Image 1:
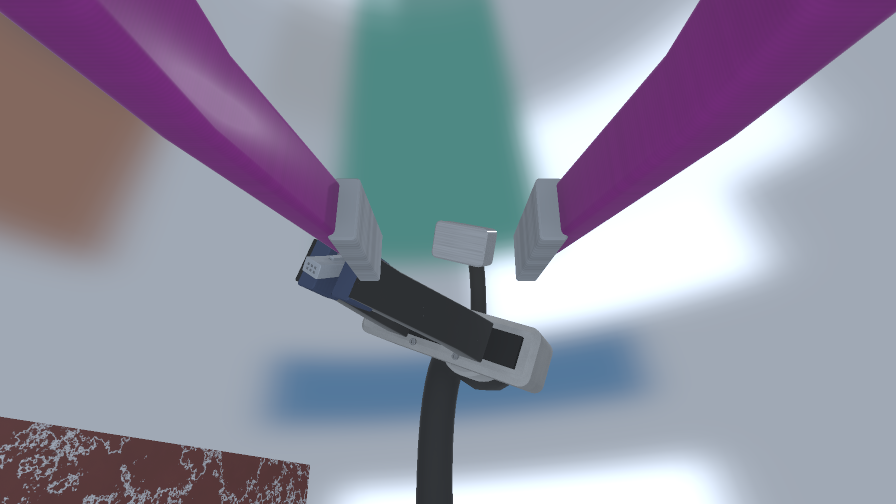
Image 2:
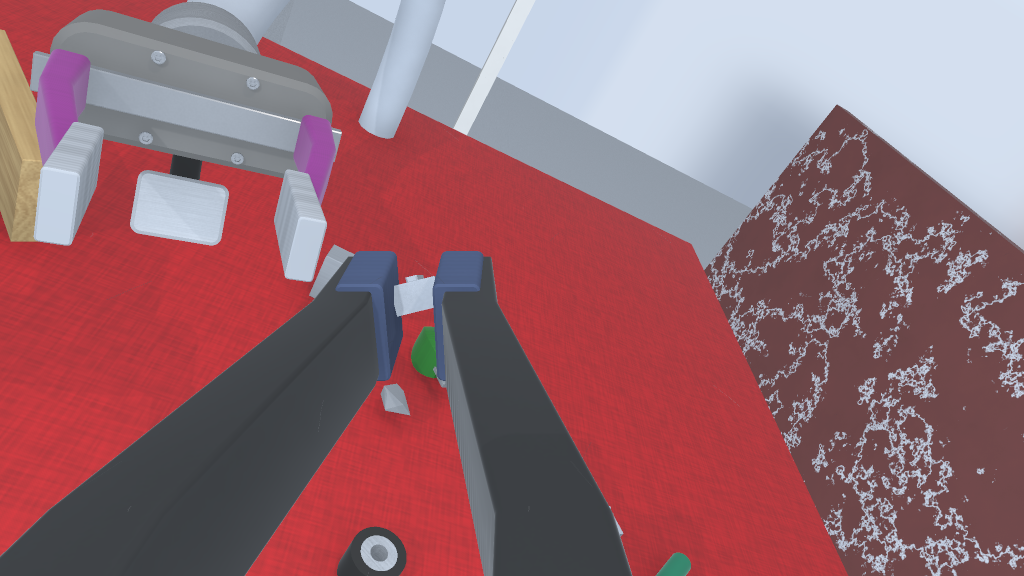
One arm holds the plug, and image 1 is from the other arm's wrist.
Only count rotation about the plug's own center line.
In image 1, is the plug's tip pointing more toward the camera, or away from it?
Toward
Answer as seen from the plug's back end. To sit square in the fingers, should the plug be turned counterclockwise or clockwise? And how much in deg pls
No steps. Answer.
Clockwise, 14°
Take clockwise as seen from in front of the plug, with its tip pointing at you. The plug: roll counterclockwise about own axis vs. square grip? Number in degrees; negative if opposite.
-14
